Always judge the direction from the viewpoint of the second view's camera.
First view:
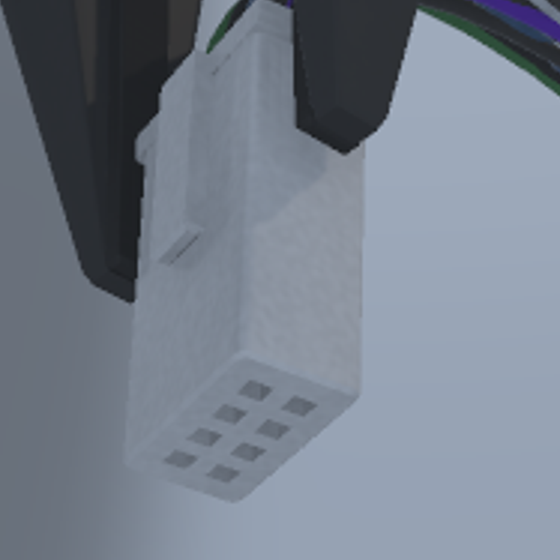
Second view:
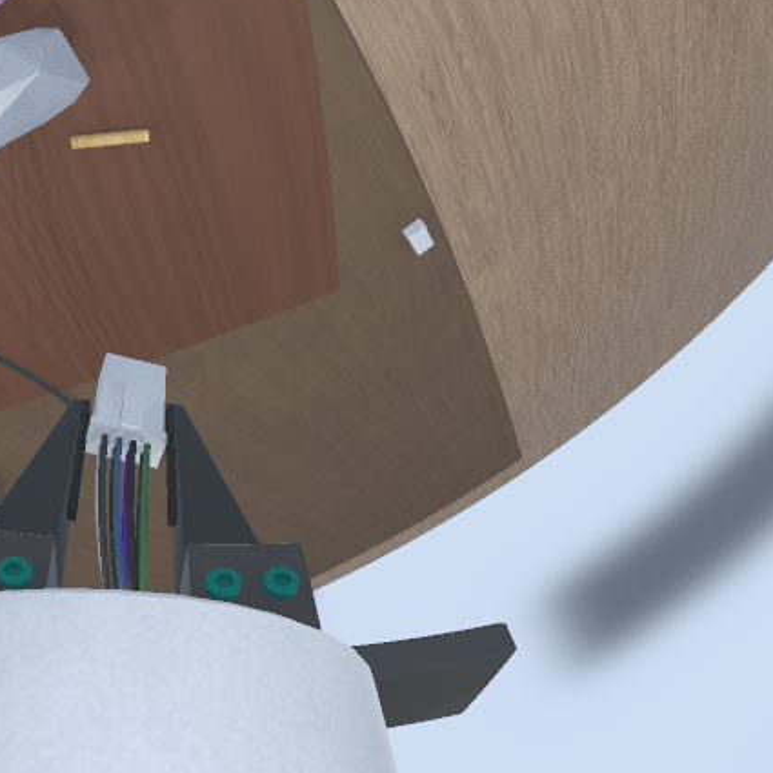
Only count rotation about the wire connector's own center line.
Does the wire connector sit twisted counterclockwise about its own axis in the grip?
No
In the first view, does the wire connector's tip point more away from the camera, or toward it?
Toward
